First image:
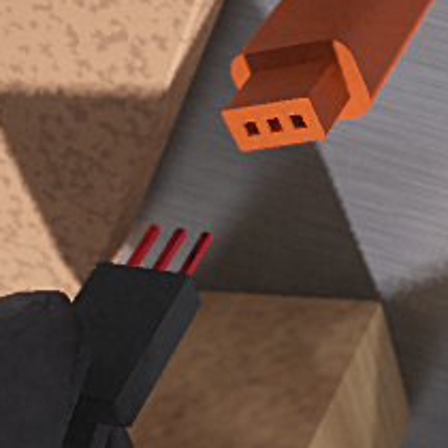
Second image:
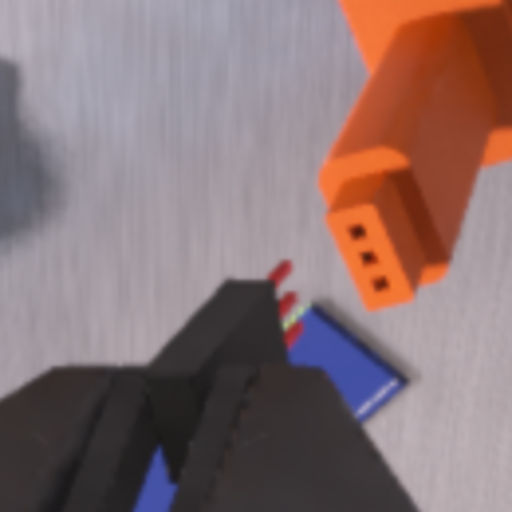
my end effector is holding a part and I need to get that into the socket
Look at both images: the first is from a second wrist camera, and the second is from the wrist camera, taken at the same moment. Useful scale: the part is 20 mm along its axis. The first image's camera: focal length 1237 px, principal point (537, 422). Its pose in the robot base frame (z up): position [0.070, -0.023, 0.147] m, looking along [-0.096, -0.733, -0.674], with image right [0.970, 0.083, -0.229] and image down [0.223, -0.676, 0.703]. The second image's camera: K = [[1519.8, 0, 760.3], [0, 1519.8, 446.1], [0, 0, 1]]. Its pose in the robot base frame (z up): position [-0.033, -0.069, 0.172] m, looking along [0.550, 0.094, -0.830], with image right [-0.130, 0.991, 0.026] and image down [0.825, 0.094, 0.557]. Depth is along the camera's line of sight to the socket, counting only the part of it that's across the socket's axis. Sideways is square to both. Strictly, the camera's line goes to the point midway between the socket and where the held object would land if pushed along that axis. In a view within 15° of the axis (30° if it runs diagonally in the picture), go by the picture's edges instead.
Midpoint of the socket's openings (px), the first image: (273, 124)
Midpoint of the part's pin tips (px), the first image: (181, 231)
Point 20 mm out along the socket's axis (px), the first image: (183, 255)
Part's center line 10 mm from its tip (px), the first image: (131, 313)
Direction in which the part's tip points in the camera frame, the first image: [0.26, -0.78, 0.57]
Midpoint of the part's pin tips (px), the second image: (292, 295)
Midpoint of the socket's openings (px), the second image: (370, 258)
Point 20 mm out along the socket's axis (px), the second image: (319, 382)
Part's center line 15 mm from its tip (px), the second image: (212, 392)
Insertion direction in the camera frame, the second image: [-0.03, -0.56, 0.83]
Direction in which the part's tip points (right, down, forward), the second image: [0.10, -0.52, 0.85]
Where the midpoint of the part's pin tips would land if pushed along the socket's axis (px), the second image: (330, 217)
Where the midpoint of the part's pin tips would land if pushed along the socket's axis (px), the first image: (241, 146)
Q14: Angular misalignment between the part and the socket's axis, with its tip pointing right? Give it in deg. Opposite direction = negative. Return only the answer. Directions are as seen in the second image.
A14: 7
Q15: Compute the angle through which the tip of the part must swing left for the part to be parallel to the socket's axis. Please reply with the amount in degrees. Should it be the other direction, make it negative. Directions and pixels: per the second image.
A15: 7
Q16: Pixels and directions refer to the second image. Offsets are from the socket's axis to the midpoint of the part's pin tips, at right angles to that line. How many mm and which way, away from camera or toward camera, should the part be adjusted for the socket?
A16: 2.0 mm away from the camera.
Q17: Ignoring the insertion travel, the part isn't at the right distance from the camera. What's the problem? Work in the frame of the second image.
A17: It's too close to the camera.
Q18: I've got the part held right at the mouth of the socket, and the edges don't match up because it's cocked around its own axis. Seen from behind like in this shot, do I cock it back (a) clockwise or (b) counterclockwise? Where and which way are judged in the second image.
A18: b
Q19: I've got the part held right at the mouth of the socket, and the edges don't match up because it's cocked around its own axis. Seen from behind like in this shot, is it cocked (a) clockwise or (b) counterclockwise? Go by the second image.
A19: a
